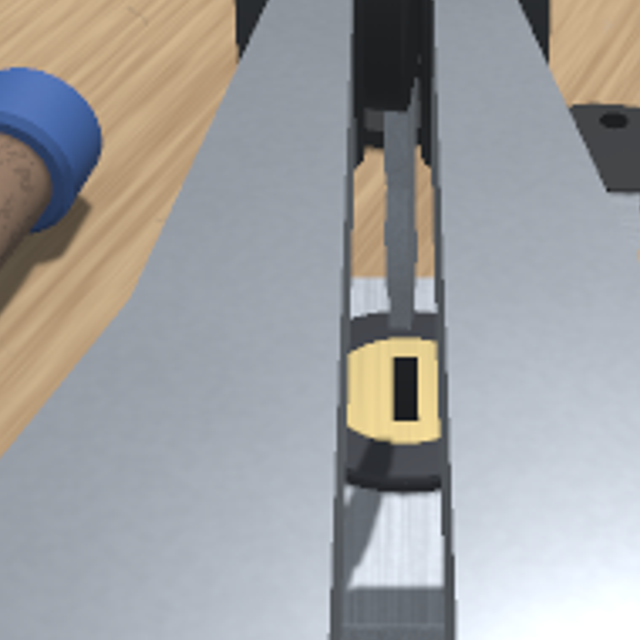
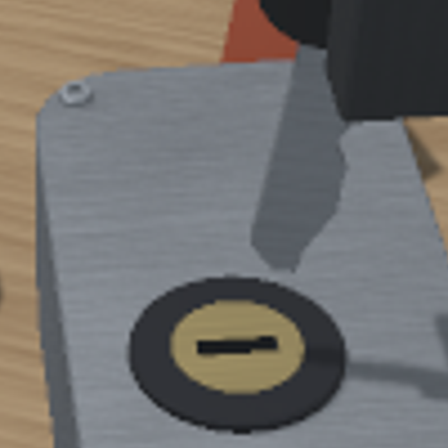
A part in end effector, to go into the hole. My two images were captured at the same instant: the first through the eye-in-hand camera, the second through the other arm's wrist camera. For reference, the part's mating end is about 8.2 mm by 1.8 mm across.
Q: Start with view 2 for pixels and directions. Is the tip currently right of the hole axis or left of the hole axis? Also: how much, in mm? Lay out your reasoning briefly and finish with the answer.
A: Tip at [283, 265], hole at [237, 346]
Gap along the axis ≈ 11.4 mm
Pushed straight in, it lands at [275, 345]
Its miss has a component of 38.0 px right
Scale that way ≈ 9.38 px/mm
Offset = 38.0 / 9.38 = 4.1 mm
Final answer: Right, 4.1 mm
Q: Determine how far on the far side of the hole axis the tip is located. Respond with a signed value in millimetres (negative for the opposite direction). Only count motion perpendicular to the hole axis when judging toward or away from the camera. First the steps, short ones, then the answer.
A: View 2: tip at [283, 265], hole at [237, 346]
View 1: tip at [401, 318], hole at [405, 389]
Let g be the gap along the axis, d the offset away from view 2's camera, and s the offset to the right in view 2
s ≈ 4.1 mm
In view 2 it looks 8.7 mm out along the axis: 0.73 g + 0.69 d - 0.01 s = 8.7
In view 1 it looks -0.3 mm across the axis (right is positive): 0.98 d - 0.21 s = -0.3
Solving: g = 11.4 mm, d = 0.6 mm
Final answer: +0.6
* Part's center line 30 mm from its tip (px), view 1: [398, 48]
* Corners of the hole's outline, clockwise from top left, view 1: [392, 357], [417, 357], [418, 422], [391, 422]
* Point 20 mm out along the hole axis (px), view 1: [405, 208]
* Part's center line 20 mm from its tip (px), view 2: [326, 111]
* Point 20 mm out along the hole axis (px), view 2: [248, 201]
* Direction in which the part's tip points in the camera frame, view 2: [-0.12, 0.70, 0.70]
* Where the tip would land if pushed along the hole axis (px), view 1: [401, 419]
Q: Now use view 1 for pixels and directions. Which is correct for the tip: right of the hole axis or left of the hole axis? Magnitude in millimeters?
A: Left, 0.3 mm
